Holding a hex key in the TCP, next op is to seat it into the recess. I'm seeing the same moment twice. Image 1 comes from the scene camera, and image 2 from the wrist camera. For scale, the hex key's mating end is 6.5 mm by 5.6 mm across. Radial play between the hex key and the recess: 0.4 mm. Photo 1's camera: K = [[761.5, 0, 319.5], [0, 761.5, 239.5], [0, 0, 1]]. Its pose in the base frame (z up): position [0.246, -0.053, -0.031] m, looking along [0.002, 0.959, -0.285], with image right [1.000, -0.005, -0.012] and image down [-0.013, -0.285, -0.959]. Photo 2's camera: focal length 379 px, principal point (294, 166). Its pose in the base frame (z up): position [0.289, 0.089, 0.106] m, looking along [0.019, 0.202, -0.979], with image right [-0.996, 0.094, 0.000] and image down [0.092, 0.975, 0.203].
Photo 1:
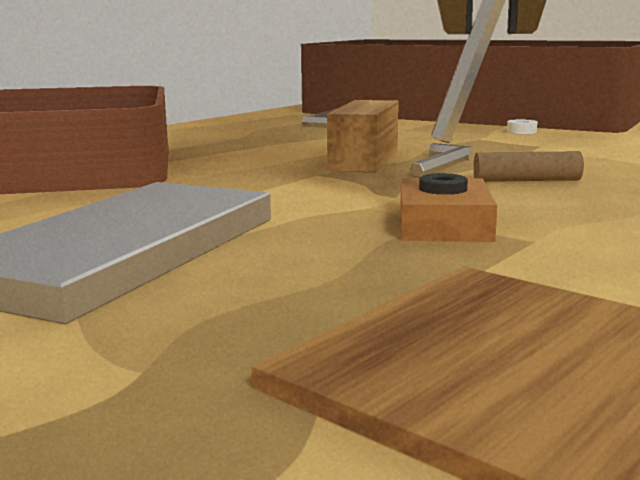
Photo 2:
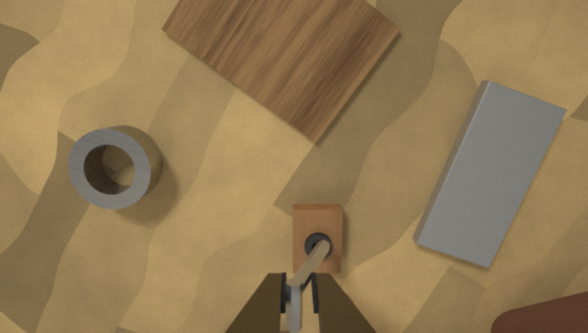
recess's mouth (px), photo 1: (443, 177)
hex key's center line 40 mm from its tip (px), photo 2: (298, 284)
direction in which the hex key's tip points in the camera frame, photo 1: [-0.31, 0.90, 0.31]
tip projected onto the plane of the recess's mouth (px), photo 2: (322, 235)
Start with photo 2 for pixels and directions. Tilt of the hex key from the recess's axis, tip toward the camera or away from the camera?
away
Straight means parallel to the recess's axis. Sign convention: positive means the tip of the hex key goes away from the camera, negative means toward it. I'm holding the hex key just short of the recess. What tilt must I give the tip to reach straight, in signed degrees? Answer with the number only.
-4
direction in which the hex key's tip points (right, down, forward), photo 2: [0.32, -0.18, 0.93]
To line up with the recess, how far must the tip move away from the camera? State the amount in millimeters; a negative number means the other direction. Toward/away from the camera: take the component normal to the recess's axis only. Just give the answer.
6.5
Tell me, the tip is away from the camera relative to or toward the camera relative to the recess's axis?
toward
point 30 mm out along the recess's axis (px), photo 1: (447, 75)
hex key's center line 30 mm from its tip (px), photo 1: (479, 37)
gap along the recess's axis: 12.5 mm
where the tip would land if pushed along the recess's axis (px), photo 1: (438, 182)
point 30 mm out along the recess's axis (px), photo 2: (322, 276)
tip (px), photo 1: (440, 139)
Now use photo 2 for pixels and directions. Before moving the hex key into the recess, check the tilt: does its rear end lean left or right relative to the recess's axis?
left
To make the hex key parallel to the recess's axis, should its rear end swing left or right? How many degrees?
right, 19°
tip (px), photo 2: (324, 245)
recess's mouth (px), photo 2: (318, 248)
